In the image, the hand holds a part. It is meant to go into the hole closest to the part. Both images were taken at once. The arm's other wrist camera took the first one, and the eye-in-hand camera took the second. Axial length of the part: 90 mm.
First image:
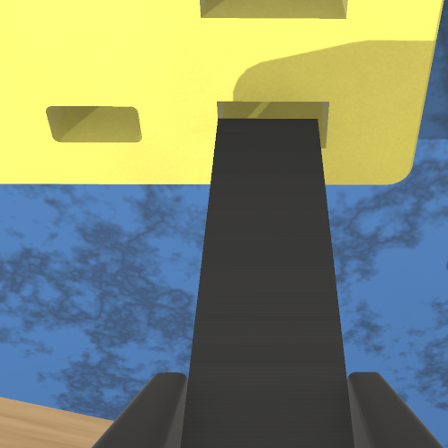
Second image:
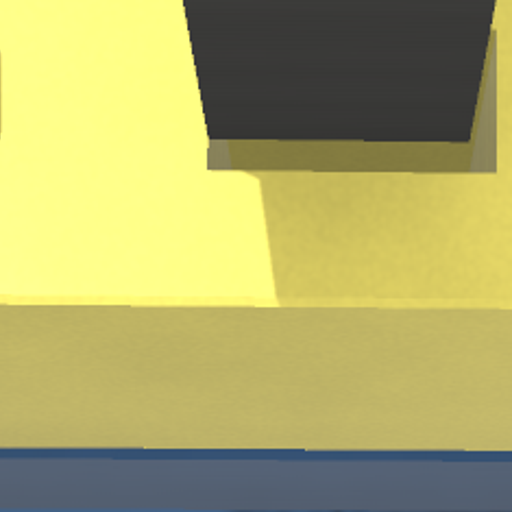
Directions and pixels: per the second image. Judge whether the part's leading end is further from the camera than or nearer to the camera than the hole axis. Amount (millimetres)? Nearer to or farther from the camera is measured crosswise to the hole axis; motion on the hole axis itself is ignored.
Nearer, 0.6 mm
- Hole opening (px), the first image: (272, 125)
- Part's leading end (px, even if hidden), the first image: (267, 134)
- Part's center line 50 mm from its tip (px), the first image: (267, 307)
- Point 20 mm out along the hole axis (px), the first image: (273, 179)
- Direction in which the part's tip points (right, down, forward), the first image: [-0.01, -0.64, 0.77]
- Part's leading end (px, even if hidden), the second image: (339, 88)
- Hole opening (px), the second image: (352, 99)
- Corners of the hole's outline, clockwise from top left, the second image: (208, 25), (496, 29), (496, 173), (207, 170)
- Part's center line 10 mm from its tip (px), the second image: (339, 24)
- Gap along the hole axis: 3.0 mm
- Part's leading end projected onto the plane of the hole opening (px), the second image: (339, 105)
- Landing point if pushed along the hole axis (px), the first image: (267, 127)
